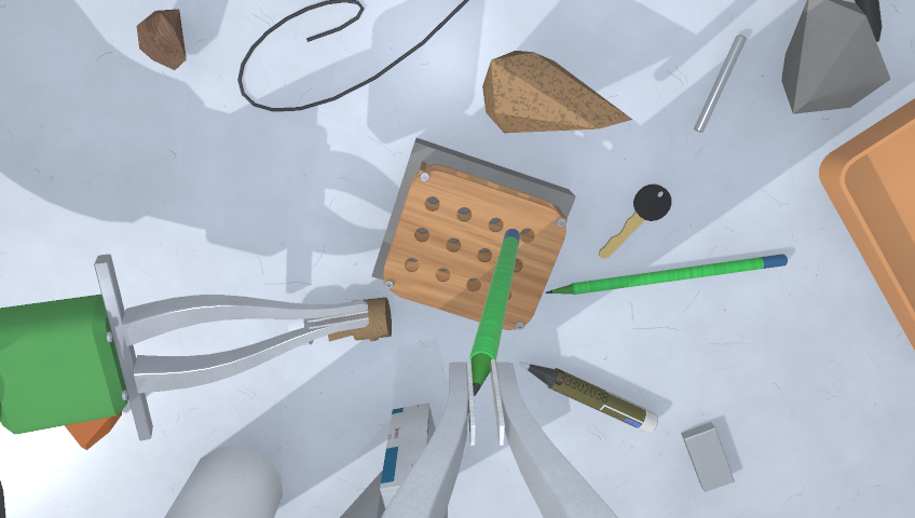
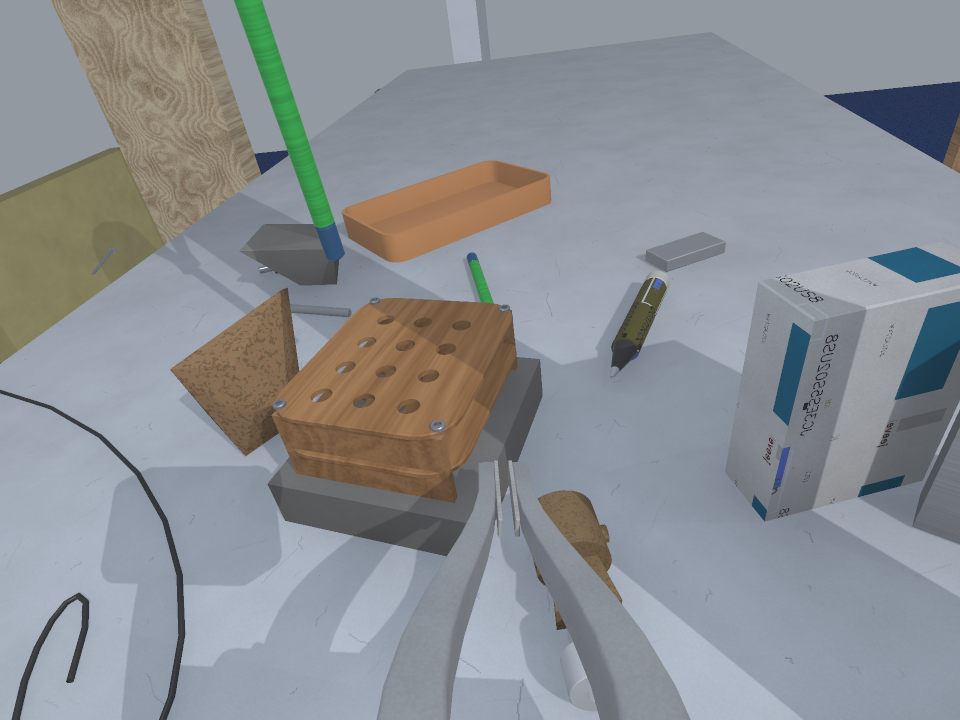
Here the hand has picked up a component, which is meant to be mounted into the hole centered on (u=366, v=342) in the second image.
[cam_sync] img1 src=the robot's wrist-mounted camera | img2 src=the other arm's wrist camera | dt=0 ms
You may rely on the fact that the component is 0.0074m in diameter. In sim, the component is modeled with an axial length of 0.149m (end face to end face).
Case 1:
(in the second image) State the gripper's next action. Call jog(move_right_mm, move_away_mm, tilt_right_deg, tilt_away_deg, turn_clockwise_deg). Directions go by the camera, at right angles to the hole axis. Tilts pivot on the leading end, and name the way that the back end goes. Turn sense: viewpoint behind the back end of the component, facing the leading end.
jog(2.4, -6.2, 2, 9, 0)
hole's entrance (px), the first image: (495, 224)
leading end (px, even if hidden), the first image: (512, 235)
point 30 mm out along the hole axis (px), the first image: (500, 240)
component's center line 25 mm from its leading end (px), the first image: (508, 251)
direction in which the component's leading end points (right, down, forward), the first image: [0.16, -0.29, 0.94]
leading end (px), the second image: (336, 256)
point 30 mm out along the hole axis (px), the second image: (348, 276)
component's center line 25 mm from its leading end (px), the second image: (315, 196)
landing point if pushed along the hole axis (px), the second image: (359, 336)
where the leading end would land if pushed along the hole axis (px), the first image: (505, 217)
